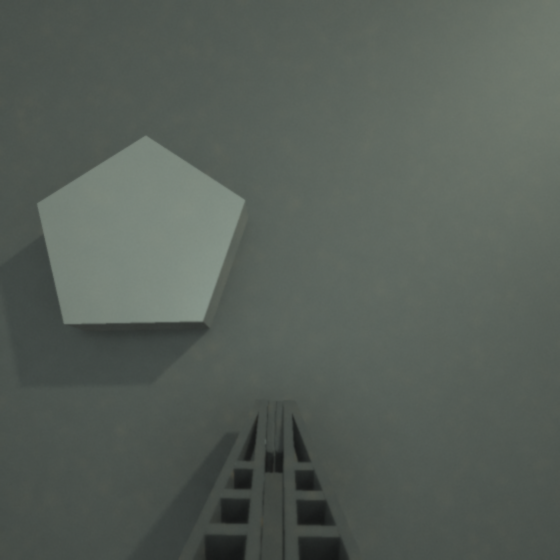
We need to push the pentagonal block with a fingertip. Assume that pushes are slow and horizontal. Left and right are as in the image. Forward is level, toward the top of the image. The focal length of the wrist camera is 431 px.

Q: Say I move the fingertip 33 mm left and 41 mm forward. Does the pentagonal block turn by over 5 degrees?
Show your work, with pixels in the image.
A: The push goes from (275, 410) to (165, 267).
In the image, it goes mostly up.
The center of mass is at (146, 241).
The push's line passes through the center of mass.
Pushing up, through the center of mass, slides it with almost no turn.
Answer: No
